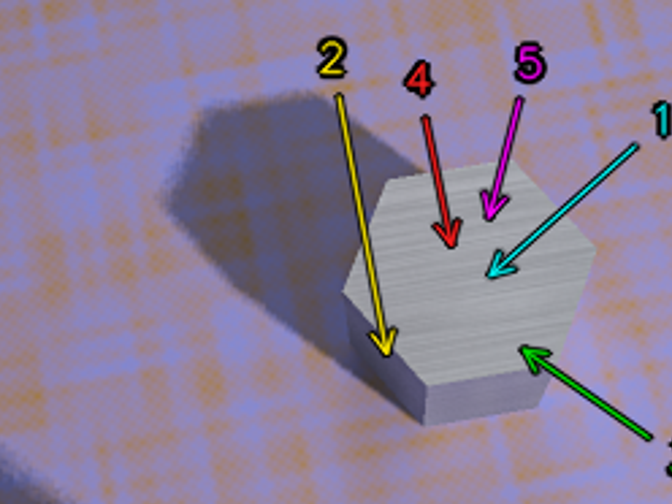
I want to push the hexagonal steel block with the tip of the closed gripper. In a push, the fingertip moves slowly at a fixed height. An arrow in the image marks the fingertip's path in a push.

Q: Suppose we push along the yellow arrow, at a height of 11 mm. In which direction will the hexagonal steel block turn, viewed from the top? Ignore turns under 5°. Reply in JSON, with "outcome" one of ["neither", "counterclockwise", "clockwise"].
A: {"outcome": "counterclockwise"}
